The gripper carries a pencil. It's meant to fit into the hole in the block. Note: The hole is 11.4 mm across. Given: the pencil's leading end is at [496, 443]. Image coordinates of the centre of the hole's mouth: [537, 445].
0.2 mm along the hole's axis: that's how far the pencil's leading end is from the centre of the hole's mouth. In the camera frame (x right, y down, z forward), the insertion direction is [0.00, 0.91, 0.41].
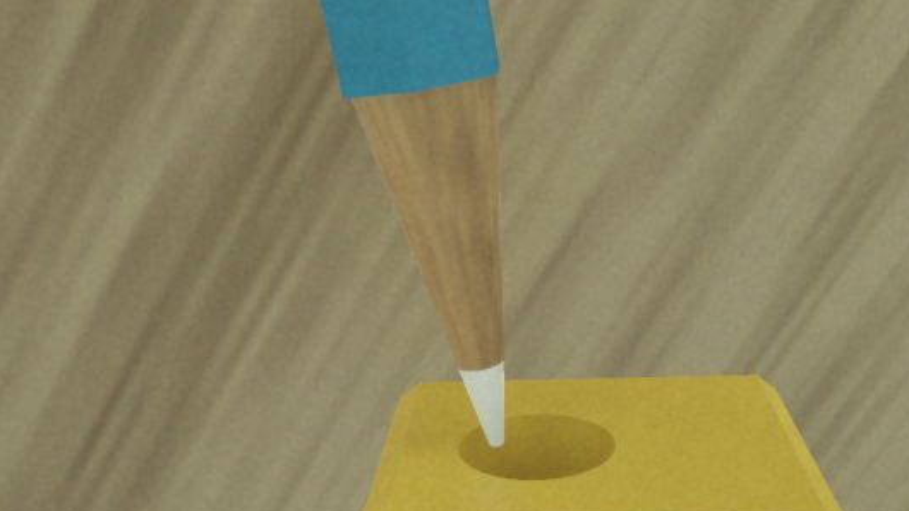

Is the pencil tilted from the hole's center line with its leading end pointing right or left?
Right

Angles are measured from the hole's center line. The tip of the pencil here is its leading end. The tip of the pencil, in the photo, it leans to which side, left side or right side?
right
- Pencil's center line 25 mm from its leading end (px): [424, 85]
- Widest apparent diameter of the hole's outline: 157 px
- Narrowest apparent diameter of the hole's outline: 65 px
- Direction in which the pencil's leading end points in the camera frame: [0.14, 0.90, 0.41]
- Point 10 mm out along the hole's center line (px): [533, 312]
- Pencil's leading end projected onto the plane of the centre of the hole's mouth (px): [497, 446]
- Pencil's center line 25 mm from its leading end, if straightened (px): [479, 80]
